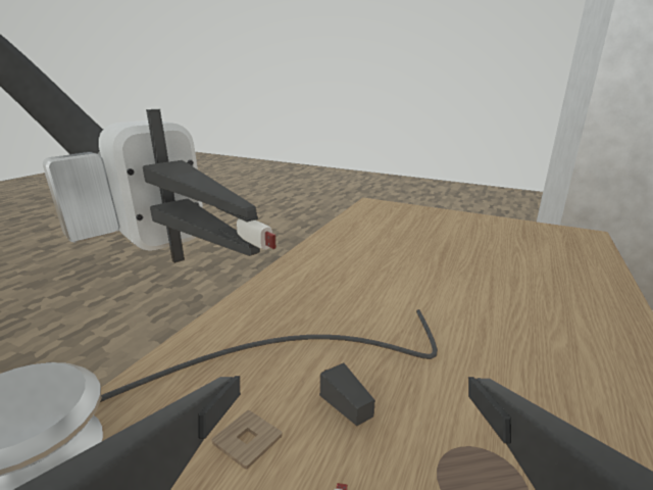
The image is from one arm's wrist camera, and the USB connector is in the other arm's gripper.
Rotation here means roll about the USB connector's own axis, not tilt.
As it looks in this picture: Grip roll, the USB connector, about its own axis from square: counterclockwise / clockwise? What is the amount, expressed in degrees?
2.0° clockwise

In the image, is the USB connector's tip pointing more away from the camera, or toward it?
Toward
